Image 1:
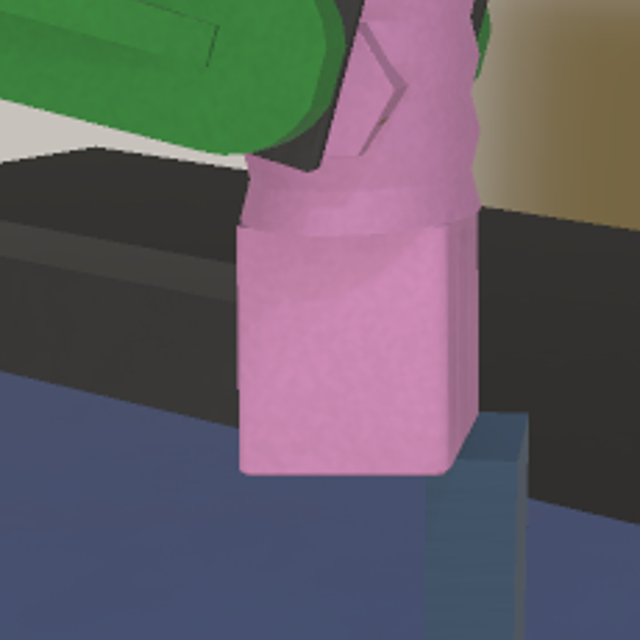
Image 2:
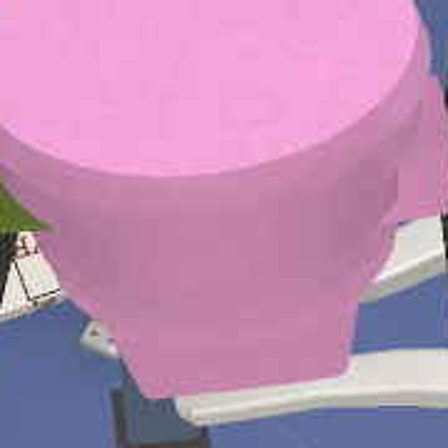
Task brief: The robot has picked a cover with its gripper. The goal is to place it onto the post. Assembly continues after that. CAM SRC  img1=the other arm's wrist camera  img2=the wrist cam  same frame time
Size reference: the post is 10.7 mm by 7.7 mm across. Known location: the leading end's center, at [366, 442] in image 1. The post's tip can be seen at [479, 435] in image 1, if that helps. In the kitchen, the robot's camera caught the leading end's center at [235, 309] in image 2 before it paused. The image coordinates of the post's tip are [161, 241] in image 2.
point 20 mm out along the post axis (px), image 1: [483, 212]
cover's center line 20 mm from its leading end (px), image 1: [364, 202]
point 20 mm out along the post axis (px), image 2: [163, 141]
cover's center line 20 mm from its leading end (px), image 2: [221, 230]
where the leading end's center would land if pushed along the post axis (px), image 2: [234, 315]
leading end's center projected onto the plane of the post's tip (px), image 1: [366, 460]

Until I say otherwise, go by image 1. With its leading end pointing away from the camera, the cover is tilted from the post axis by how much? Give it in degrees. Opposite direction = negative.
-7

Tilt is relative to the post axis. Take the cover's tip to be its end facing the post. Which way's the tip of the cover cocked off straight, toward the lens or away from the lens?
Toward

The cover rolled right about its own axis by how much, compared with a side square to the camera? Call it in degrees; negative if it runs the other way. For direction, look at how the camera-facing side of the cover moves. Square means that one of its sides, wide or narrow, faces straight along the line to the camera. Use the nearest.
-12

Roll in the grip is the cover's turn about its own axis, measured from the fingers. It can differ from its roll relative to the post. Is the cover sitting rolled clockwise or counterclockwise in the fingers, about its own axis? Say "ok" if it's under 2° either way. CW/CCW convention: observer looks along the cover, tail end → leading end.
counterclockwise

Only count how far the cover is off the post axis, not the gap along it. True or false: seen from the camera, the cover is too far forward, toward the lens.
True

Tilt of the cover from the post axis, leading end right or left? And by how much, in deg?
right, 1°

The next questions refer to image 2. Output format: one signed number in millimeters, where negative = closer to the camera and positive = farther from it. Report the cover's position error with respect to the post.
-7.3
